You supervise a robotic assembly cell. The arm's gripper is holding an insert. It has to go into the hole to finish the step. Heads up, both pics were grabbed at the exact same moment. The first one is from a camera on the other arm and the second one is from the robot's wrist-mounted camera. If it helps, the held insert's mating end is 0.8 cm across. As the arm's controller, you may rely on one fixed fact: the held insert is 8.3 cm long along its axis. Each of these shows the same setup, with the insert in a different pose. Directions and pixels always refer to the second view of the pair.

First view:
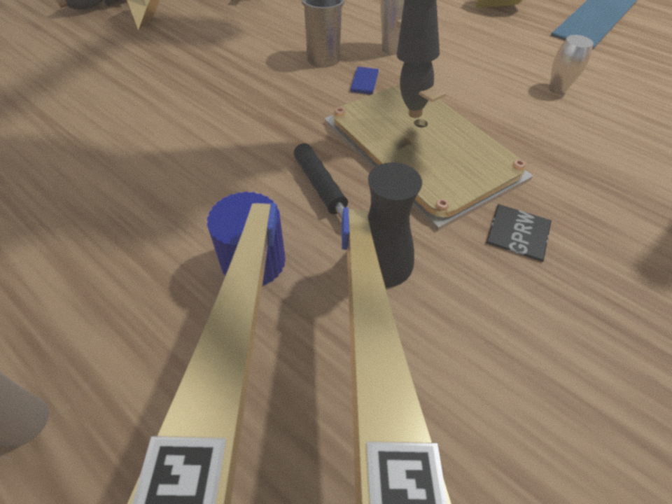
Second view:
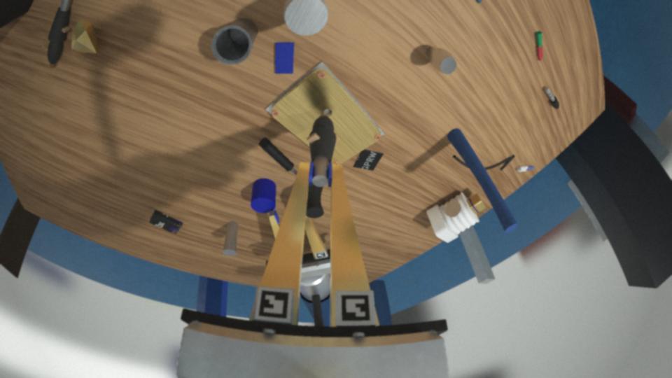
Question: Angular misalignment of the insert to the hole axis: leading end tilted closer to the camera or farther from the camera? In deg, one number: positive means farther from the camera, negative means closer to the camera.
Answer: 4.7
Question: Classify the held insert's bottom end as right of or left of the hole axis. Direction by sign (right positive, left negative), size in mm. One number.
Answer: -4.2
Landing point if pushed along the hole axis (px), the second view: [323, 113]

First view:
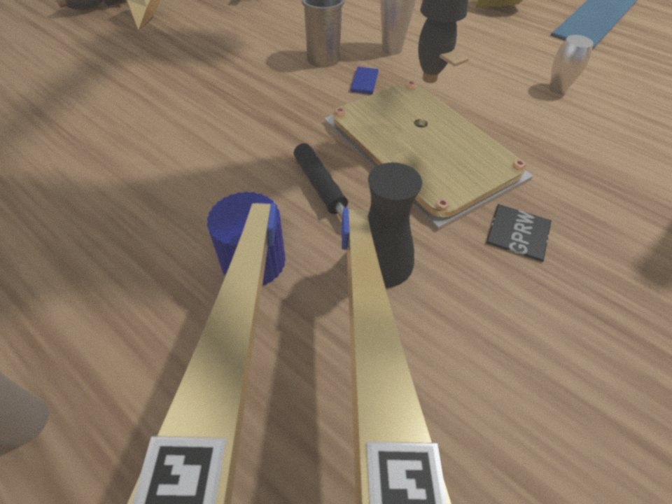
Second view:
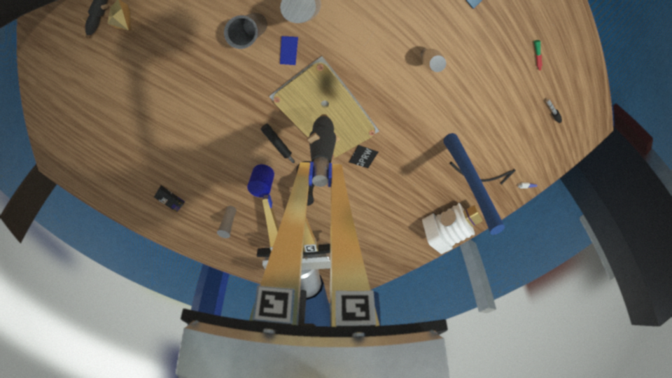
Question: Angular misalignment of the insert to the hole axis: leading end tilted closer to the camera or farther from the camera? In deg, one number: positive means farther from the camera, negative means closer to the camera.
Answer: 0.0
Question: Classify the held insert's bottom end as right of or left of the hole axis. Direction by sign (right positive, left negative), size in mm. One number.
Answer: 0.0
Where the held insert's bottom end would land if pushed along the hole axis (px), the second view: [324, 104]
